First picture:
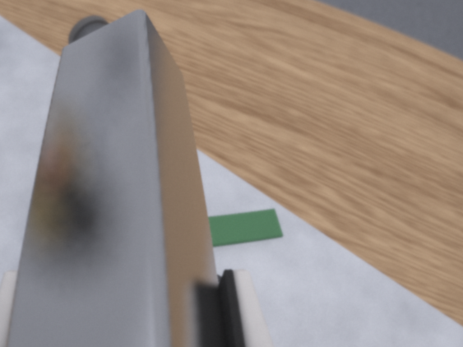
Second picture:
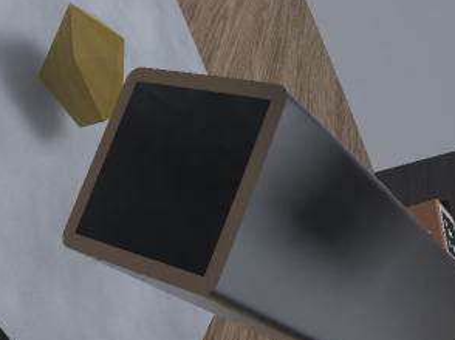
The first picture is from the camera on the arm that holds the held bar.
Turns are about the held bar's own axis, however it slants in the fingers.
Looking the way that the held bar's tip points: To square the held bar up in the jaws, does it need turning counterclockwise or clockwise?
clockwise
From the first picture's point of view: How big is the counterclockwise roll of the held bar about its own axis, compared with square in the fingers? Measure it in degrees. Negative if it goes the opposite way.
29
